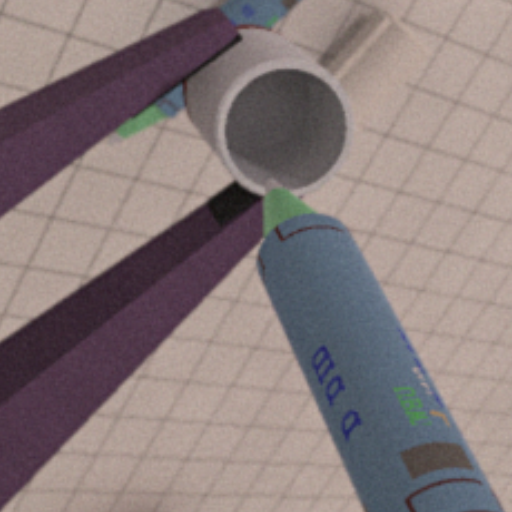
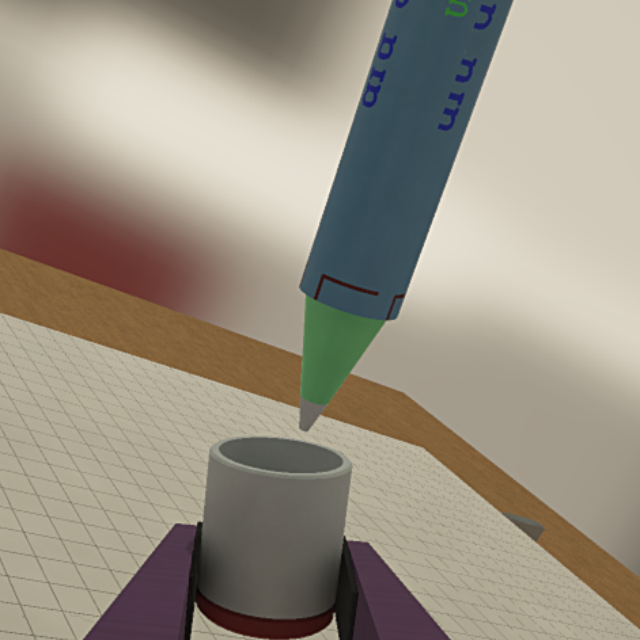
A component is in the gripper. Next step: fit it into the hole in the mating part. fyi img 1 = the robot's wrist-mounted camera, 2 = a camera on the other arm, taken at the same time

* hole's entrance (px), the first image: (287, 130)
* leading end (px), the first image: (269, 182)
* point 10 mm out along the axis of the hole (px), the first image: (305, 150)
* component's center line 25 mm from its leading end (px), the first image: (318, 280)
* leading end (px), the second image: (303, 429)
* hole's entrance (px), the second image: (280, 454)
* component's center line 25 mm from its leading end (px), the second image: (362, 260)
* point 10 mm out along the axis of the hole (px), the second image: (287, 388)
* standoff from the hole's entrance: 5.8 mm
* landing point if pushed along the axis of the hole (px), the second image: (299, 469)
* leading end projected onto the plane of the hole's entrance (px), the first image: (259, 170)
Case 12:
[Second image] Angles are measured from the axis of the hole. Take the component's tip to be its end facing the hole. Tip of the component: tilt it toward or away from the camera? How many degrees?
Toward, 6°
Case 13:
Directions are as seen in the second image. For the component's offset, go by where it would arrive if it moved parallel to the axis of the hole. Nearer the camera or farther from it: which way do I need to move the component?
Farther from it.
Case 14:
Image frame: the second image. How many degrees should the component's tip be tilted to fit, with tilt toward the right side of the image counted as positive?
12°
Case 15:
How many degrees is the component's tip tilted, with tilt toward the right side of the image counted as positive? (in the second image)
-12°
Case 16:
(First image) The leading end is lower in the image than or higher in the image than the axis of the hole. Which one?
lower
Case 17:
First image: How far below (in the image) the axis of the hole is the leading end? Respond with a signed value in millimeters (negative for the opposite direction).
5.5
